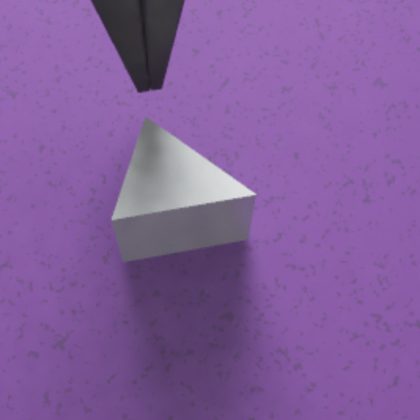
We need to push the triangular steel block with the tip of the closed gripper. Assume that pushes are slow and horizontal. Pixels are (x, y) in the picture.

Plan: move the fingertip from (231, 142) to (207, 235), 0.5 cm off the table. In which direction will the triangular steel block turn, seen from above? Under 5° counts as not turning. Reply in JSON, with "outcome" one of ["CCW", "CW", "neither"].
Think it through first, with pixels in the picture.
In the picture, it goes mostly down.
The center of mass is at (172, 200). Projected to the push's height, it's at (173, 216).
The push's line passes right of the center of mass.
Pushing down, right of the center of mass, turns it clockwise.
Answer: {"outcome": "CW"}
